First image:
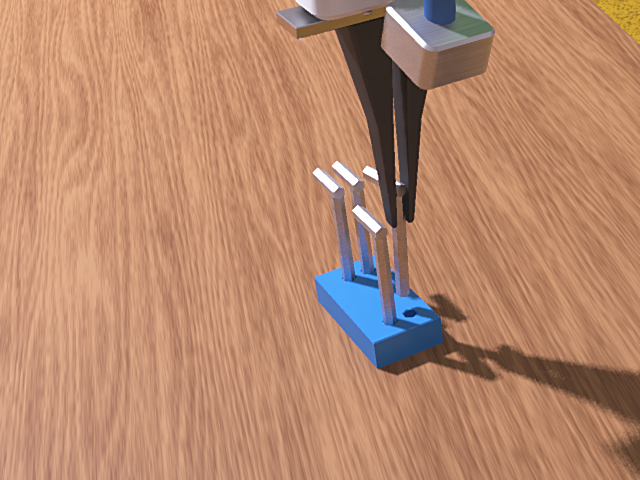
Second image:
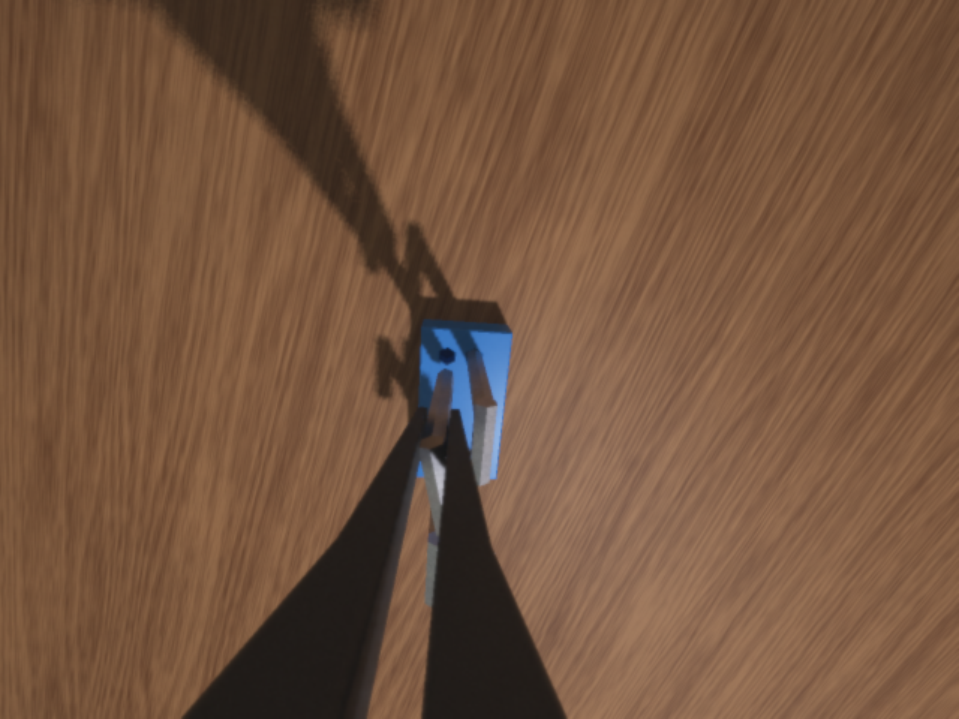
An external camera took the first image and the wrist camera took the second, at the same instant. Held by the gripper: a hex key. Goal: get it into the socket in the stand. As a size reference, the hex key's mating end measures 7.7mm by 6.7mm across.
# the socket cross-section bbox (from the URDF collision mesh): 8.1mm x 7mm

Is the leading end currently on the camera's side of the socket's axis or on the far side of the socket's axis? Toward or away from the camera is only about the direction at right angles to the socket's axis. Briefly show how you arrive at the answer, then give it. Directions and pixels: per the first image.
The first image: leading end at (403, 294), socket at (410, 313)
The second image: leading end at (445, 376), socket at (447, 356)
Let g be the gap along the axis, d the offset away from the first image's camera, and s the offset to the right in the first image
s ≈ -2.6 mm
In the first image it looks 10.9 mm out along the axis: 0.81 g + 0.59 d = 10.9
In the second image it looks 8.8 mm out along the axis: 0.29 g + 0.86 d - 0.42 s = 8.8
Solving: g = 9.2 mm, d = 5.9 mm
Final answer: Far side

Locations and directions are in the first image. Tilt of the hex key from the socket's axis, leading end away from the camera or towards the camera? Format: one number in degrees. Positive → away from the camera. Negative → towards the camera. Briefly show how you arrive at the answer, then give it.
Leading end at (403, 294)
50 mm back along its center line: (398, 217)
If it were straight, that would be at (393, 217)
The difference has a component of 0.7 px towards the camera
At about 0.98 px/mm, that's 0.7 / 0.98 = 0.7 mm
Its back end leans asin(0.7 / 50) = 1° that way, so its leading end points away from the camera
Final answer: 1

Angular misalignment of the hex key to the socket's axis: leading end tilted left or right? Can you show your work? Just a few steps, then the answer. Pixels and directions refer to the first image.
Leading end at (403, 294)
50 mm back along its center line: (398, 217)
If it were straight, that would be at (393, 217)
The difference has a component of 4.7 px right
At about 1.88 px/mm, that's 4.7 / 1.88 = 2.5 mm
Its back end leans asin(2.5 / 50) = 3° that way, so its leading end points left
Final answer: Left

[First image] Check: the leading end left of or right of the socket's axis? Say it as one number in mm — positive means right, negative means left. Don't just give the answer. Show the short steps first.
Leading end at (403, 294), socket at (410, 313)
Gap along the axis ≈ 9.3 mm
Pushed straight in, it lands at (404, 307)
Its miss has a component of 4.7 px left
Scale that way ≈ 1.8 px/mm
Offset = 4.7 / 1.8 = 2.6 mm
Final answer: -2.6

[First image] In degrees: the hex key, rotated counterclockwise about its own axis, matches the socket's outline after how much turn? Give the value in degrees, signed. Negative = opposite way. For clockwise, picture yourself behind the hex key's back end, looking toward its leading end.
-13
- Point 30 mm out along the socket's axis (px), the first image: (404, 268)
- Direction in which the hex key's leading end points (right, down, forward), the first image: [0.09, 0.84, 0.54]
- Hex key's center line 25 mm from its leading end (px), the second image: (442, 396)
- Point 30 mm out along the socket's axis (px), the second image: (446, 379)
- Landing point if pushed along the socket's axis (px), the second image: (446, 369)
